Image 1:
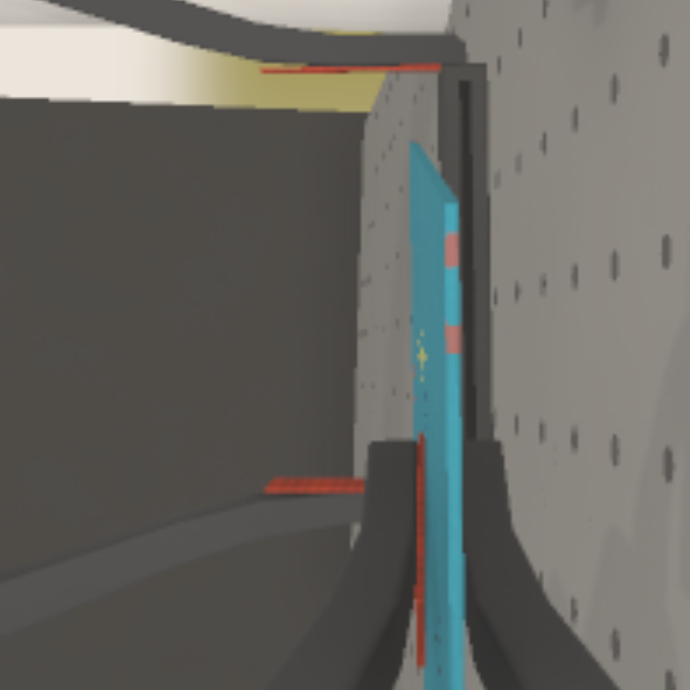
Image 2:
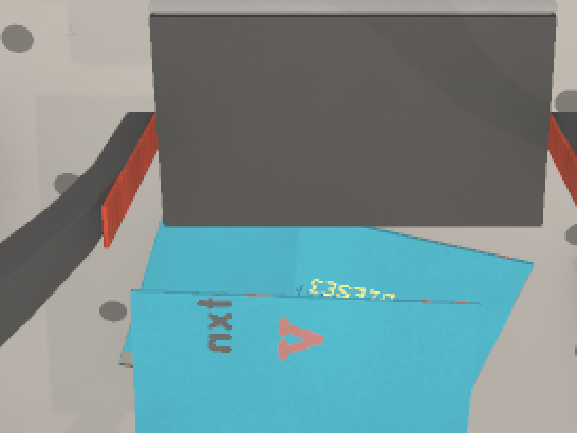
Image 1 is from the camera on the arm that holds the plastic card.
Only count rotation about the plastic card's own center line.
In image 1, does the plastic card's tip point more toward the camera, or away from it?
away
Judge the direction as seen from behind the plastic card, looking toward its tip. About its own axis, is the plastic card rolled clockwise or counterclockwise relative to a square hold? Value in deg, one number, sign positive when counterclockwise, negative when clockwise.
0
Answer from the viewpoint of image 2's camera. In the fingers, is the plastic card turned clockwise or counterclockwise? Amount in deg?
0 degrees
